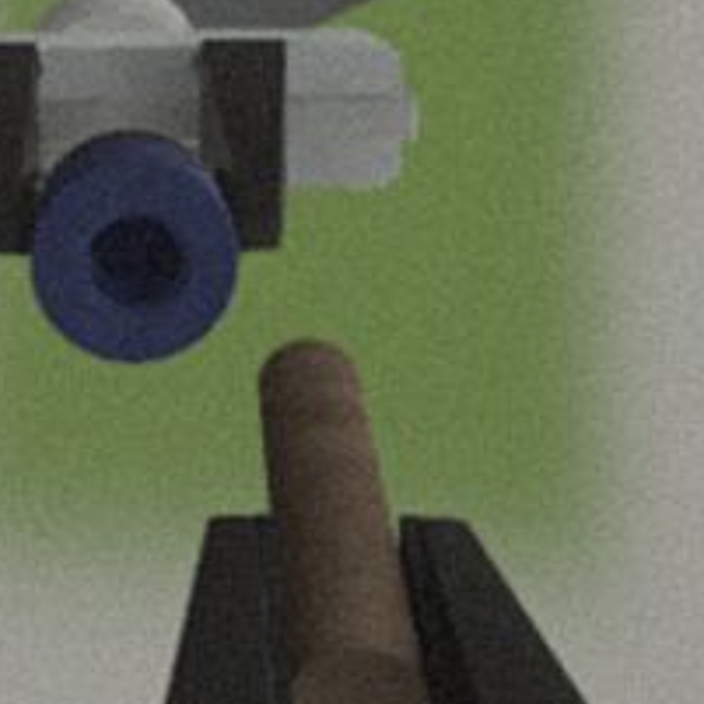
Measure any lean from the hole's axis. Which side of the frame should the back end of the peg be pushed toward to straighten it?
Right

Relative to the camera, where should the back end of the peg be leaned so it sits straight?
Toward the camera

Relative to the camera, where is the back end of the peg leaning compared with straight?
Away from the camera

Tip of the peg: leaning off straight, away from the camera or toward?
Toward

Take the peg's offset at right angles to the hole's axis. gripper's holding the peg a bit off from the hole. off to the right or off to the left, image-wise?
to the right

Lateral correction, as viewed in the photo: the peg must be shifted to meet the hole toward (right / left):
Left

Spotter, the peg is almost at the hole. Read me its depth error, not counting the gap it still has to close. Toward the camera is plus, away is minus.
-14.0 mm

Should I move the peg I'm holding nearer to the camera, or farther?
I should move it nearer.

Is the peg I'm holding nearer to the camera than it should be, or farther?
It's farther than it should be.
